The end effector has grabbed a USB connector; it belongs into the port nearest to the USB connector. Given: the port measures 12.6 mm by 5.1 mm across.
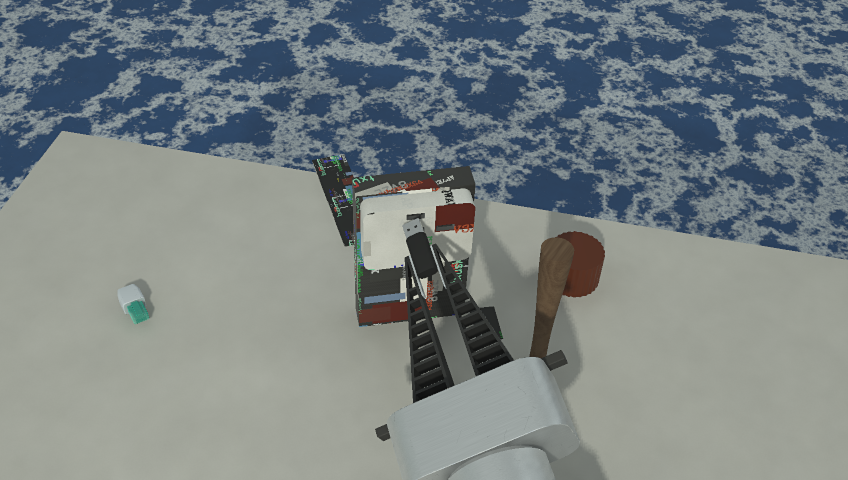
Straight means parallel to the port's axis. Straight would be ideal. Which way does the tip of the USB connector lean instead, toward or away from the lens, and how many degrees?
Toward the lens, 11°

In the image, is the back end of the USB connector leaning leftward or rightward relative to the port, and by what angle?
Rightward, 4°

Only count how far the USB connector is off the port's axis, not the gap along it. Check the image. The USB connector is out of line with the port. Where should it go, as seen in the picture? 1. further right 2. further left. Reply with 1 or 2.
1

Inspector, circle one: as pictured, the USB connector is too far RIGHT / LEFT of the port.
Left

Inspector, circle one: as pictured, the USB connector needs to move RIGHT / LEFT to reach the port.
Right

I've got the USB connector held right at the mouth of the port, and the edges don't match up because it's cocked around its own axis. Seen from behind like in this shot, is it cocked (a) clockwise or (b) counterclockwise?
b
